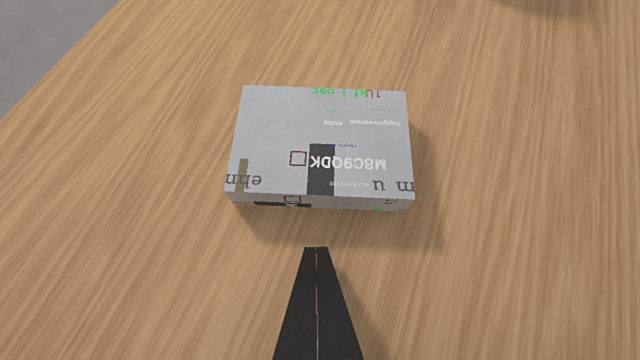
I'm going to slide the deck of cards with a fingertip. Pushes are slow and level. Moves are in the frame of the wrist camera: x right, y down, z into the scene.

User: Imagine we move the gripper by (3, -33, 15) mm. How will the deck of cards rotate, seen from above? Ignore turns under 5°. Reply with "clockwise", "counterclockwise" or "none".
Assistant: none
